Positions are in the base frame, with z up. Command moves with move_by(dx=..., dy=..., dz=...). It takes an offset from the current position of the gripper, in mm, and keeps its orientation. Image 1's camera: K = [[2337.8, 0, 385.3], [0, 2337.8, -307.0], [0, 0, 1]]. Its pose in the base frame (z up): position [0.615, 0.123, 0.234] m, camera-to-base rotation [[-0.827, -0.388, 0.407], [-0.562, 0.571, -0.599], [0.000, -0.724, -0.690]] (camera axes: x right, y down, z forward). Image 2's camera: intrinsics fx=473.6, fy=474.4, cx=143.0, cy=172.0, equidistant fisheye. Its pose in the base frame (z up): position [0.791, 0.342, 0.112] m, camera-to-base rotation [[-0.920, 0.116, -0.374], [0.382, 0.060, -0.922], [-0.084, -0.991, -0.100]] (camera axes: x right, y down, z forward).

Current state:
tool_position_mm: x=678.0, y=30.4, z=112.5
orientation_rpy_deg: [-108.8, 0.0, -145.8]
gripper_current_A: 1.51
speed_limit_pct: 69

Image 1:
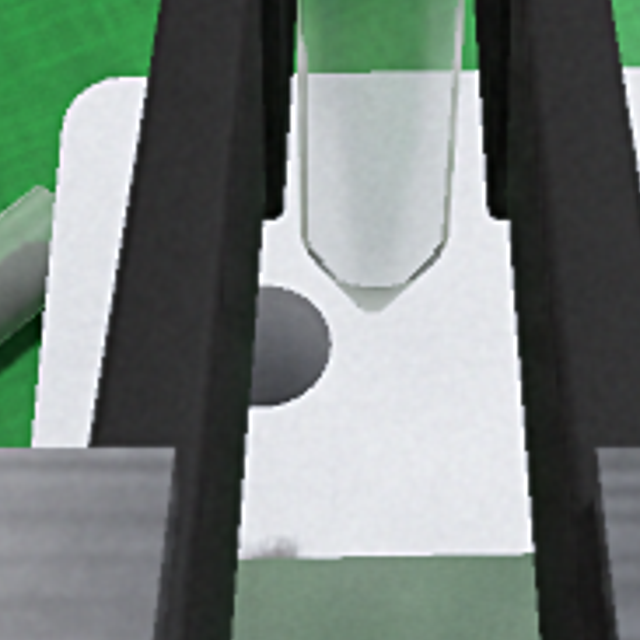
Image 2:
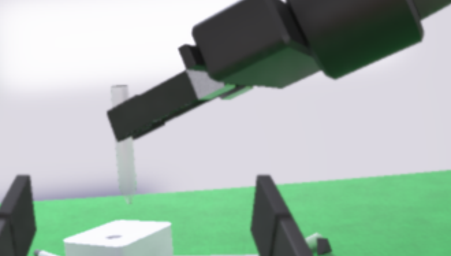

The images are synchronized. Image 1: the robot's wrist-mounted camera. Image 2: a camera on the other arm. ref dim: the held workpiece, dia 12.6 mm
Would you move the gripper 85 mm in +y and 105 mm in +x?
move_by(dx=105.0, dy=85.0, dz=0.0)
